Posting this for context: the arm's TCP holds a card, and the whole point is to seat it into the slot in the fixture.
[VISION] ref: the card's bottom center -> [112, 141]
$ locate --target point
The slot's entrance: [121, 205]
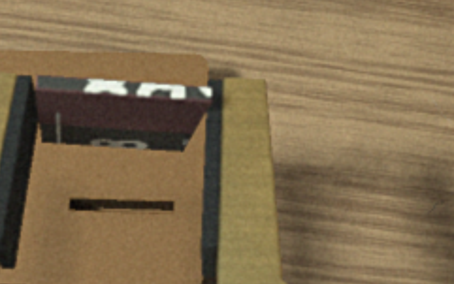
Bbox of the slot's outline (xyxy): [69, 197, 174, 213]
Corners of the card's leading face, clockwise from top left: [42, 130], [183, 140], [183, 152], [41, 142]
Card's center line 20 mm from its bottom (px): [119, 110]
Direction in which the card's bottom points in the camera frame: [-0.17, 0.26, 0.95]
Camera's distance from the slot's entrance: 21.5 cm

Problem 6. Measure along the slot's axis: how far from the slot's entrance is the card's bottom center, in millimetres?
Unclear from nearly end-on: roughly 58 to 81 mm. A look from the side would settle it.
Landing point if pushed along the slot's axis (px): [142, 206]
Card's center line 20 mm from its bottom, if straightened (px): [97, 108]

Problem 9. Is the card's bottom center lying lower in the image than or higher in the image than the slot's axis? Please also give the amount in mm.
0.1 mm lower

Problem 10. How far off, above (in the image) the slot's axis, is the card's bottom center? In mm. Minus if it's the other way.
-0.1

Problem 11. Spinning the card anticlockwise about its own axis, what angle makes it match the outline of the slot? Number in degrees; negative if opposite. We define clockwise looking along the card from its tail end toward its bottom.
0

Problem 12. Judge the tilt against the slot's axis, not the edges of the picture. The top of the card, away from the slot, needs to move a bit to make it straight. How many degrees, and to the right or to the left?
9° to the left

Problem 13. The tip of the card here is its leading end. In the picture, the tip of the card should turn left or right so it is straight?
right

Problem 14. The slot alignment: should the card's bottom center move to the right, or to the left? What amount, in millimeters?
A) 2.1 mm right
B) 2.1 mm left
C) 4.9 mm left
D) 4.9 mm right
C
